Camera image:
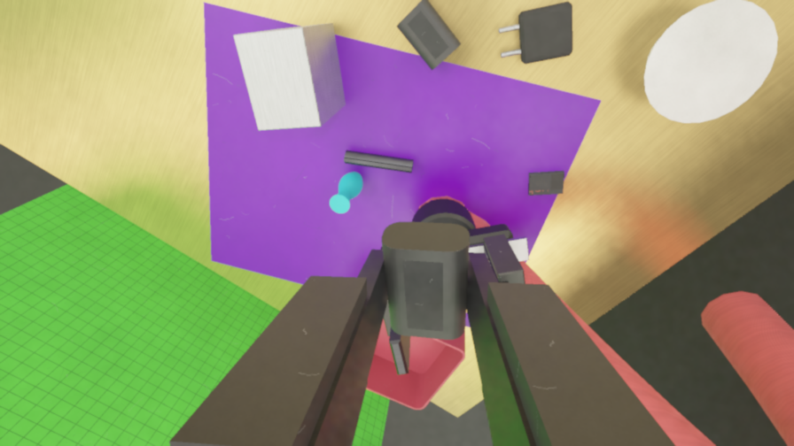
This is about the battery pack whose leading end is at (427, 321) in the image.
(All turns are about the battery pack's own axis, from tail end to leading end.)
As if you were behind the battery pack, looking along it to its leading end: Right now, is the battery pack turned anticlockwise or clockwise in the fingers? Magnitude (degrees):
6° clockwise
